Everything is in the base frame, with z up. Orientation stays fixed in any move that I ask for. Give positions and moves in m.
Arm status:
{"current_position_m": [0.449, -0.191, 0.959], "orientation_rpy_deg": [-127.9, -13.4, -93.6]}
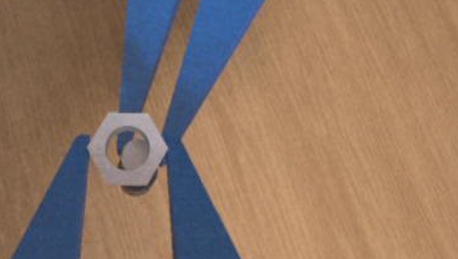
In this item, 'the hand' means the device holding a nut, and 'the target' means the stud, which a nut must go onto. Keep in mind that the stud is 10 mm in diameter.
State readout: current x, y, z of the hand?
[0.449, -0.191, 0.959]
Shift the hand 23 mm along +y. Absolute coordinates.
[0.449, -0.168, 0.959]
